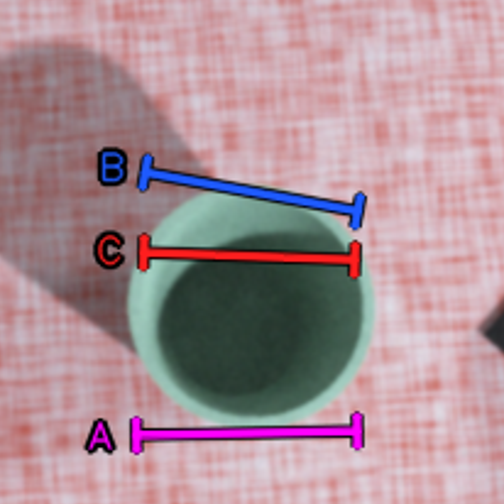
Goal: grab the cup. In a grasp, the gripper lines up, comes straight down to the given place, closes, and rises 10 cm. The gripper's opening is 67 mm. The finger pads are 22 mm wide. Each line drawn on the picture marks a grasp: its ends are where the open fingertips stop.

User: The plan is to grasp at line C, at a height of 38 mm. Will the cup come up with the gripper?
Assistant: No
